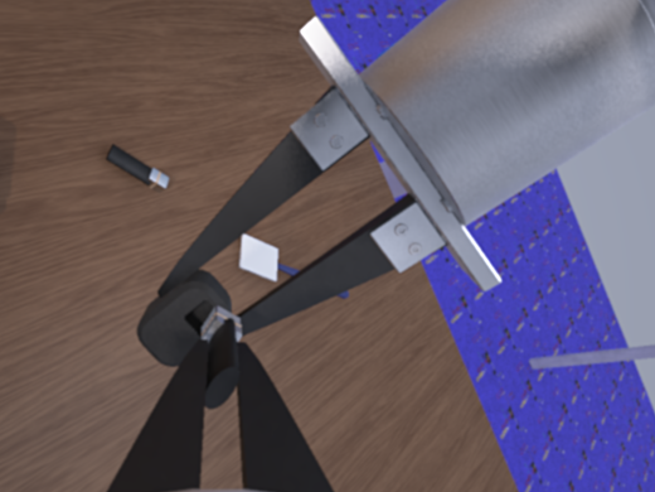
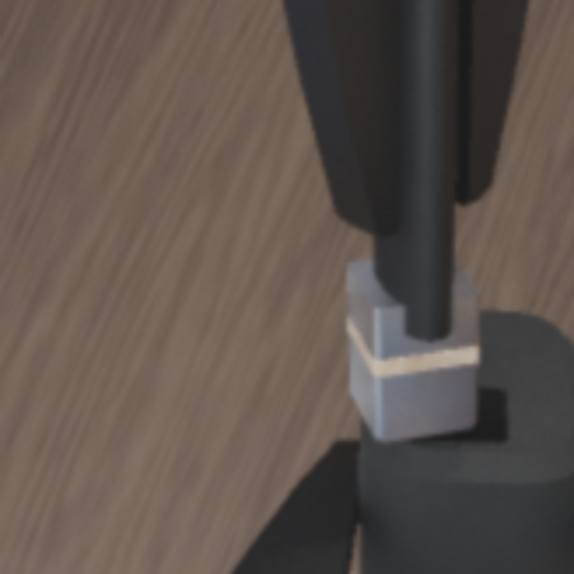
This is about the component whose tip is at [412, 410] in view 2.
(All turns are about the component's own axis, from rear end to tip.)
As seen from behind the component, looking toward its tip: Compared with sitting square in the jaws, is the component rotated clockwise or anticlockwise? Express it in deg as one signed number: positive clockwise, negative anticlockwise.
27
